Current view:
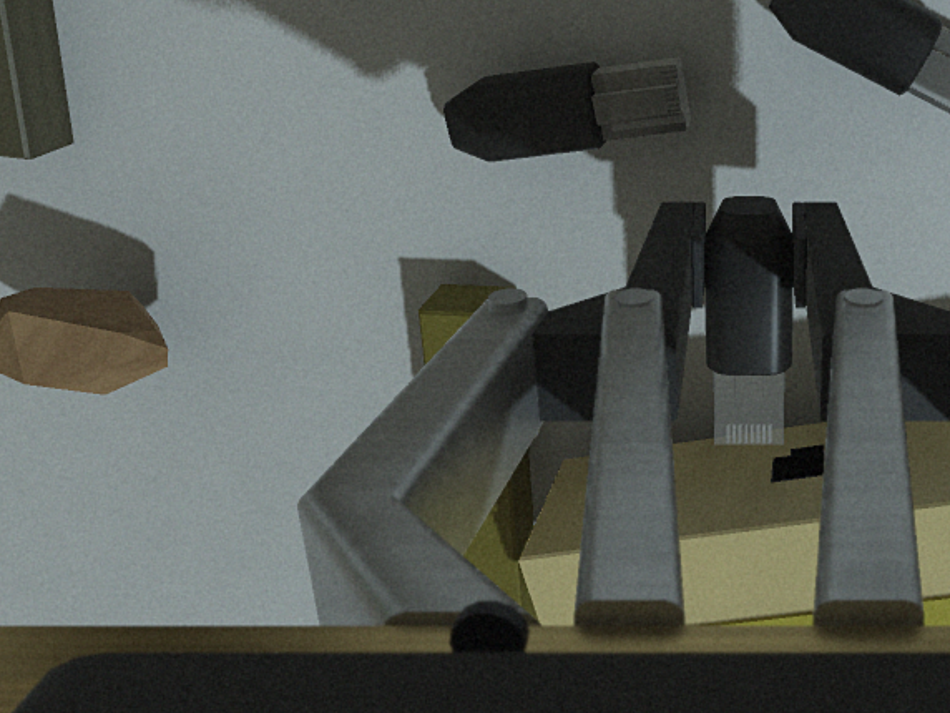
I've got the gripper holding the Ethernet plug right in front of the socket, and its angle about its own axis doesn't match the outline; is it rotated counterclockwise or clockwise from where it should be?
It's rotated 4° counterclockwise from where it should be.
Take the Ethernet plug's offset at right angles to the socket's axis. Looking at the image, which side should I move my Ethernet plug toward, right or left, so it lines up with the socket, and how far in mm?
Right, 8.8 mm
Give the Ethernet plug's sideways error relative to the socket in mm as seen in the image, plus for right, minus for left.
-8.8 mm
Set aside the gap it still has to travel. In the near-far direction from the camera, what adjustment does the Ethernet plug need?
Move it farther from the camera.
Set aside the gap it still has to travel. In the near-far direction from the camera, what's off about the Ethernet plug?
It's too near the camera.
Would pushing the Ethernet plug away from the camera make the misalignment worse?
No
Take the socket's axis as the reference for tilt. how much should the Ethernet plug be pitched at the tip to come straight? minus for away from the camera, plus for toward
+2°
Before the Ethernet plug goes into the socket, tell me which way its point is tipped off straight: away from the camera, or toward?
Away
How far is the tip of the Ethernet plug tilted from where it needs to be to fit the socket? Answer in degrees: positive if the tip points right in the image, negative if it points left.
-12°
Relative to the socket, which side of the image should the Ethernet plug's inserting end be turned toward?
Right
